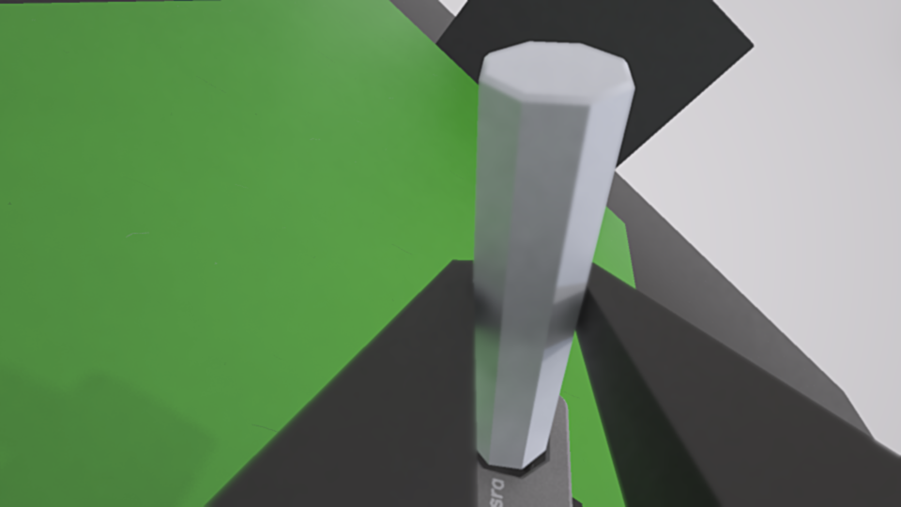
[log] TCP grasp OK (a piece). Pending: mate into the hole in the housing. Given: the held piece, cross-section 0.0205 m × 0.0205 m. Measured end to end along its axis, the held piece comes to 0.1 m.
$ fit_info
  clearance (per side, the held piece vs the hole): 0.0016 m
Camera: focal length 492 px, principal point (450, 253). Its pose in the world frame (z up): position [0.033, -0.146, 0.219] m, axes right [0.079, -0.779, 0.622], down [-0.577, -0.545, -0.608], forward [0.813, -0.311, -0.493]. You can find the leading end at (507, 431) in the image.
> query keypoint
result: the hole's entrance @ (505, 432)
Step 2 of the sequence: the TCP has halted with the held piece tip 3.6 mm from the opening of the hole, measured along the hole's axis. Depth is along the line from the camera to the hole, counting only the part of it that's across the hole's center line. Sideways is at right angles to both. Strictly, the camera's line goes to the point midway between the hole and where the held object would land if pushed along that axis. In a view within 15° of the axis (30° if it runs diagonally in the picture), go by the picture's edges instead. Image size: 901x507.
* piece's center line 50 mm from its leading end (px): (523, 309)
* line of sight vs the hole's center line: 37°
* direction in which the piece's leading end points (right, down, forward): [0.01, 0.75, 0.66]
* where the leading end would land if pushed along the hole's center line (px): (504, 439)
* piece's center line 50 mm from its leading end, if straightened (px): (561, 295)
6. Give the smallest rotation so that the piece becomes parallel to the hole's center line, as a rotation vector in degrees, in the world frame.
[10, 6, -3]
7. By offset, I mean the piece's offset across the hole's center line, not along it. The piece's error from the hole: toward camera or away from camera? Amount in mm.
Toward camera, 2.1 mm.
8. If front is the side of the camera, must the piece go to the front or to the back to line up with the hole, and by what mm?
To the back, 2.1 mm.
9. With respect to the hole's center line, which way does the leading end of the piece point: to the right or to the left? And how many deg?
right, 7°
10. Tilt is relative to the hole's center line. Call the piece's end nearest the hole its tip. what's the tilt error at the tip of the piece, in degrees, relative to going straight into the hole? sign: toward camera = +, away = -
-9°
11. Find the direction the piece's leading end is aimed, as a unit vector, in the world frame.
[0.11, -0.62, -0.78]
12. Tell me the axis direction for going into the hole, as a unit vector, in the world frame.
[0.00, -0.49, -0.87]
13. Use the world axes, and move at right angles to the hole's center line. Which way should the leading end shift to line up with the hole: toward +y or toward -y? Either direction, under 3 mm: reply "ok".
ok
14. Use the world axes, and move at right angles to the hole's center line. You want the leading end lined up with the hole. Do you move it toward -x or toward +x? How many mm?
+x, 2.1 mm
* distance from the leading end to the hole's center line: 2.1 mm
